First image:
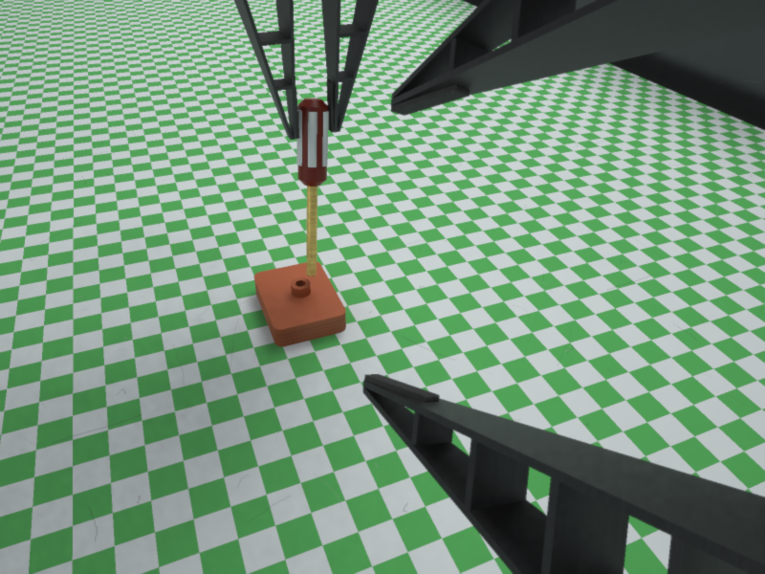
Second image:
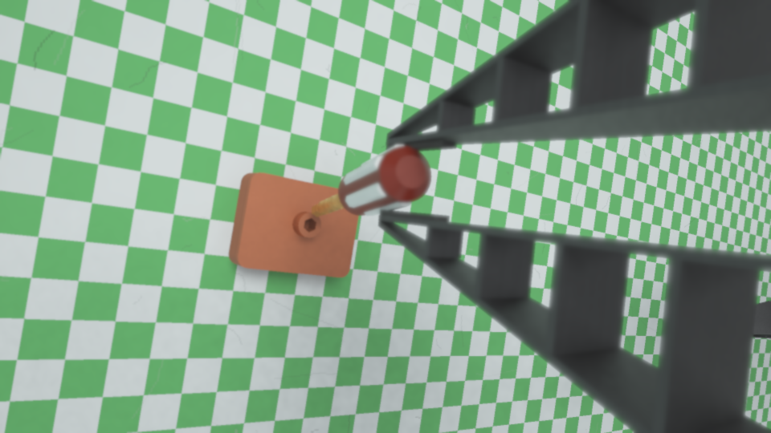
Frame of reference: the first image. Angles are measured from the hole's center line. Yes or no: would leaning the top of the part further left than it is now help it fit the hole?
yes
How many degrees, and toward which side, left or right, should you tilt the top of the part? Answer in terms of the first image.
4 degrees, left
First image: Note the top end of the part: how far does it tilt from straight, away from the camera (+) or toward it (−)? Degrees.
14°
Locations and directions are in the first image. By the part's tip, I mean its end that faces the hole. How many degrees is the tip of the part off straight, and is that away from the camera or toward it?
14°, toward the camera
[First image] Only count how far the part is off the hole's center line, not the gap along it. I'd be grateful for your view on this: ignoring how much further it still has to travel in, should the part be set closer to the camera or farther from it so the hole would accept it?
closer
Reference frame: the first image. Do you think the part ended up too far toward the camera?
No
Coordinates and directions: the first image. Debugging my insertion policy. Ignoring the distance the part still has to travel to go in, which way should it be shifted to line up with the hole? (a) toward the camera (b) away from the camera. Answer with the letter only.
a
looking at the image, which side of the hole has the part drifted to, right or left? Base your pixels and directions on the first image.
right
